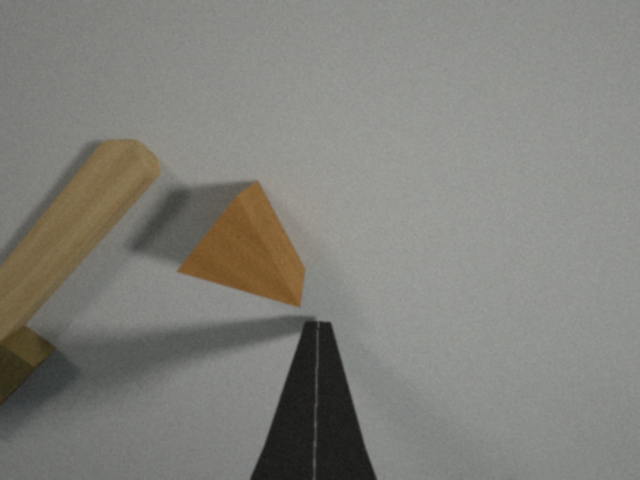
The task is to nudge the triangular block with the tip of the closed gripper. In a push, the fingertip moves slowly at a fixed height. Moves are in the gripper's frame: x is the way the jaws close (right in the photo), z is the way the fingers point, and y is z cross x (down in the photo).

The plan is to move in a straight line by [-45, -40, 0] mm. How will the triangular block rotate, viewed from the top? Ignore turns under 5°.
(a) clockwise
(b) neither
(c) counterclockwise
a

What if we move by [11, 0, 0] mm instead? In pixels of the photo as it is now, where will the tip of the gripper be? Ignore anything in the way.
[343, 327]

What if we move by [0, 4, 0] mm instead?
[317, 333]

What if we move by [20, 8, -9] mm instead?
[363, 356]
